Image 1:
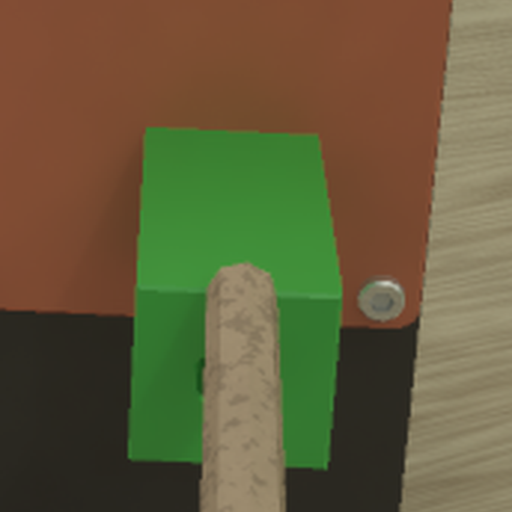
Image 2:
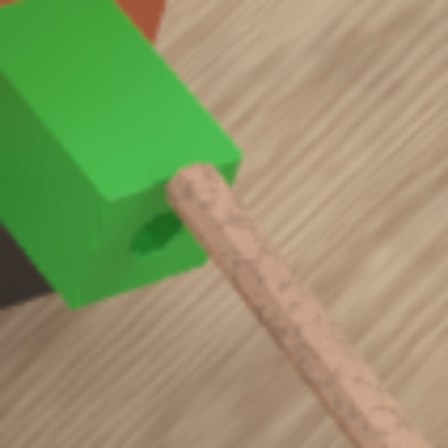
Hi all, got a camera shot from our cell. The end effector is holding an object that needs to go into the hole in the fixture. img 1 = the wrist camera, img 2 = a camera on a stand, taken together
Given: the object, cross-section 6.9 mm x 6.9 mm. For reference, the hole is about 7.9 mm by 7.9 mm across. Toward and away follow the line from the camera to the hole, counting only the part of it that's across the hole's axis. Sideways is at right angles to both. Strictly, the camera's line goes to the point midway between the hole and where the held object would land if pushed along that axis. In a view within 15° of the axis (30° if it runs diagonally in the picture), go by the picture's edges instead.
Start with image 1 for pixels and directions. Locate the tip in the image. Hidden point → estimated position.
x=241, y=290
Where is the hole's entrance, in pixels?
x=233, y=380
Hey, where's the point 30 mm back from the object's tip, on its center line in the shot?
x=243, y=484
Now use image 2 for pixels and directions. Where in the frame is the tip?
x=187, y=179
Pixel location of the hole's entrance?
x=158, y=234
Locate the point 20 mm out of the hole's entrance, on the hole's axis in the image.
x=241, y=336
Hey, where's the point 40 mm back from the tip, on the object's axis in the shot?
x=354, y=398
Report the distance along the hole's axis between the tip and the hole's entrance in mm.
2 mm
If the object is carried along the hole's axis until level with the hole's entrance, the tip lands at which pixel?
x=179, y=170
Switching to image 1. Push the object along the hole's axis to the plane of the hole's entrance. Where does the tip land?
x=241, y=280
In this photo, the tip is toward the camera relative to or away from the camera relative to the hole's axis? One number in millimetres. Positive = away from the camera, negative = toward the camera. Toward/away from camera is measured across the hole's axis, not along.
-12
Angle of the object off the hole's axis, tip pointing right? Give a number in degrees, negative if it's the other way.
1
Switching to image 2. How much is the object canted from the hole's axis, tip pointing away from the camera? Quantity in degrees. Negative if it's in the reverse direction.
-1
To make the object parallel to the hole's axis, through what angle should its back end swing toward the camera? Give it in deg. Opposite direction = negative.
1
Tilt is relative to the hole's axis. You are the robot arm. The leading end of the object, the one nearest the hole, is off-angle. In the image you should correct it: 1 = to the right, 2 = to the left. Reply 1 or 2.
2
